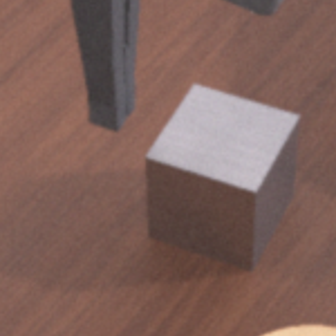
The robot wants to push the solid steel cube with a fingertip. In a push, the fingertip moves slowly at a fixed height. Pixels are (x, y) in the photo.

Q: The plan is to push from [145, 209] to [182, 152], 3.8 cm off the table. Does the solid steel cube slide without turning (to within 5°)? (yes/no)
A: no
